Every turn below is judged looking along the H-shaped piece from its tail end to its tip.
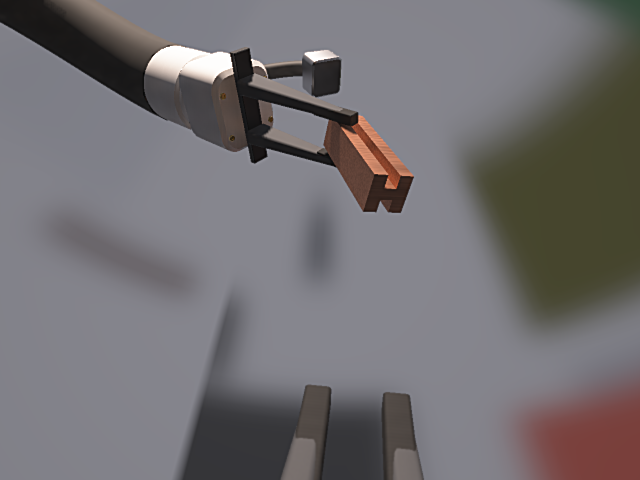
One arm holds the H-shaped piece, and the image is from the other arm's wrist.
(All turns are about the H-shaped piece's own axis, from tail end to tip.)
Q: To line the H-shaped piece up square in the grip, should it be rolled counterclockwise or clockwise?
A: Clockwise
